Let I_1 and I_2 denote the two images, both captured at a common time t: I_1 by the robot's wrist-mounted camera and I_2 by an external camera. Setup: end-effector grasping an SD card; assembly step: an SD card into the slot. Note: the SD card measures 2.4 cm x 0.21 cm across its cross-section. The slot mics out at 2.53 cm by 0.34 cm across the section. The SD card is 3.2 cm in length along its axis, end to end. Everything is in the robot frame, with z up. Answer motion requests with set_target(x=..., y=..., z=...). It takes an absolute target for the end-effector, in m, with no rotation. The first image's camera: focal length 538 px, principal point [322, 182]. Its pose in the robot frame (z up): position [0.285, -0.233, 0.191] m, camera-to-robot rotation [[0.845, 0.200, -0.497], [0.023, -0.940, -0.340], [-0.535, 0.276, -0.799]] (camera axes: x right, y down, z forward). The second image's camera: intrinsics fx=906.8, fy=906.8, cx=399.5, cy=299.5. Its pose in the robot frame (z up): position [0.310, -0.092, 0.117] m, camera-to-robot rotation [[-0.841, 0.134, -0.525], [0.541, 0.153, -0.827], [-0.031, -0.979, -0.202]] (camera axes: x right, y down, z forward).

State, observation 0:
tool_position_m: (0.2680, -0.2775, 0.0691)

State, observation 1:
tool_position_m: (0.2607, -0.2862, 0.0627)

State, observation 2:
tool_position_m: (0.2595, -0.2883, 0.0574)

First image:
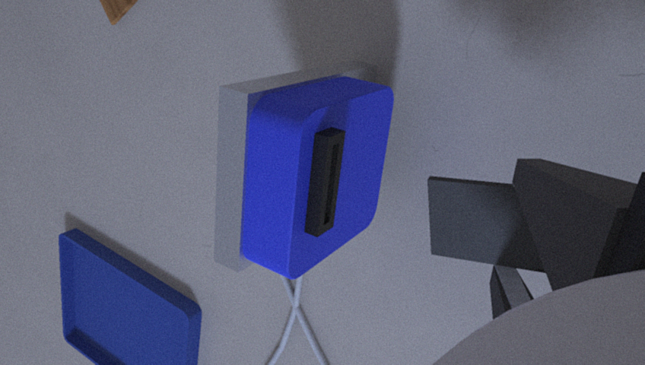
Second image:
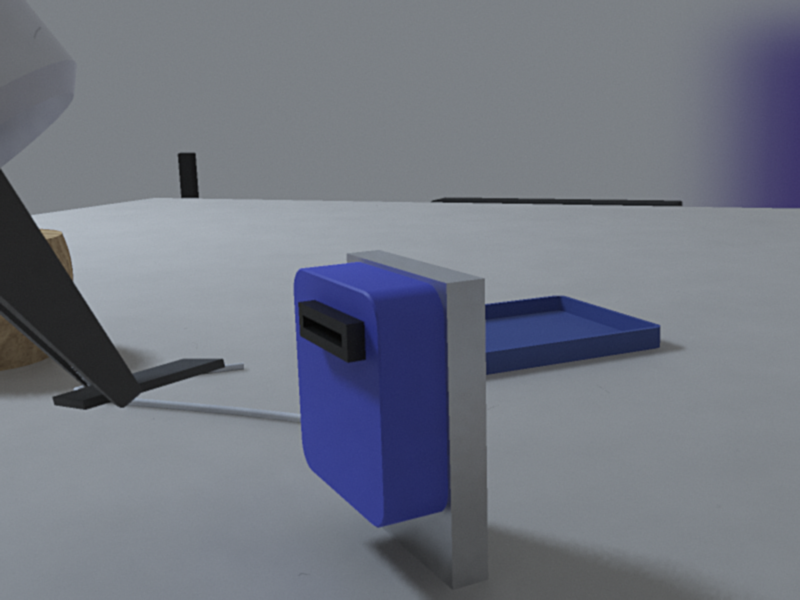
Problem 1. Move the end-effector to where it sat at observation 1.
set_target(x=0.2607, y=-0.2862, z=0.0627)
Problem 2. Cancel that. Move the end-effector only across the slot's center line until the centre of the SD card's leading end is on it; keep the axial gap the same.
set_target(x=0.2596, y=-0.2873, z=0.0612)
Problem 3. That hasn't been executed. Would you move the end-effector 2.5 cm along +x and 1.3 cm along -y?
set_target(x=0.2845, y=-0.3013, z=0.0574)
